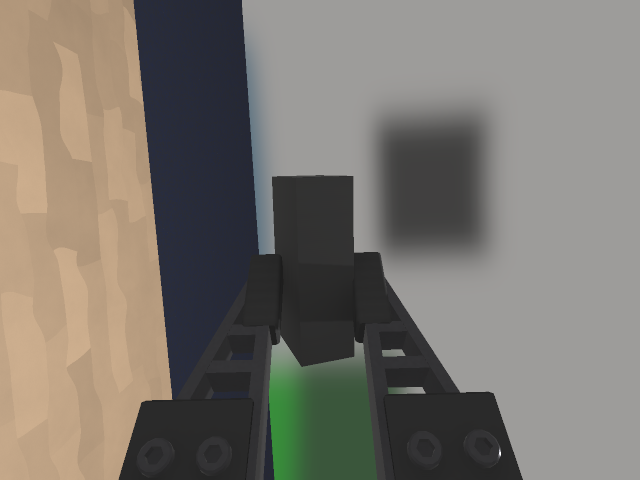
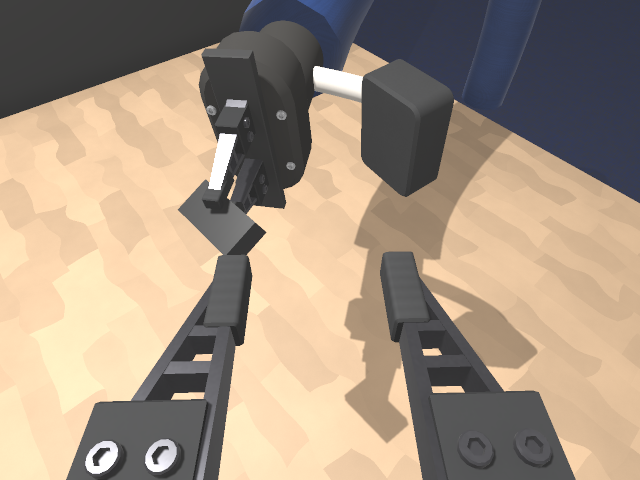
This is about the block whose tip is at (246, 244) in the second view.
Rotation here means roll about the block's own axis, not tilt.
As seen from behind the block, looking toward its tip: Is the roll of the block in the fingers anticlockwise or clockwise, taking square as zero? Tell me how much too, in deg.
Clockwise, 19 degrees

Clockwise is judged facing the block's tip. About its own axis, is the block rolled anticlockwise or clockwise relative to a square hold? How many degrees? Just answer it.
Anticlockwise, 19 degrees

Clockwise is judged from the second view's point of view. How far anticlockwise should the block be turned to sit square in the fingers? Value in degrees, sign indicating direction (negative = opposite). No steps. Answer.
-19
